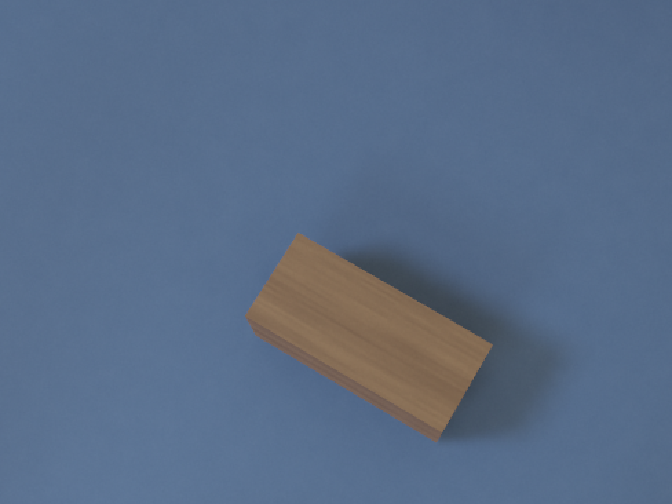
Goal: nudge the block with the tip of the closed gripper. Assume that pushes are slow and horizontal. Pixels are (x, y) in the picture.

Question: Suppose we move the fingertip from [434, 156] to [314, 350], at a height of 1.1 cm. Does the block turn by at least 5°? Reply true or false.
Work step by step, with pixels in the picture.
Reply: In the picture, it goes mostly down.
The center of mass is at [368, 339].
The push's line passes left of the center of mass.
Pushing down, left of the center of mass, turns it counterclockwise.
Answer: true
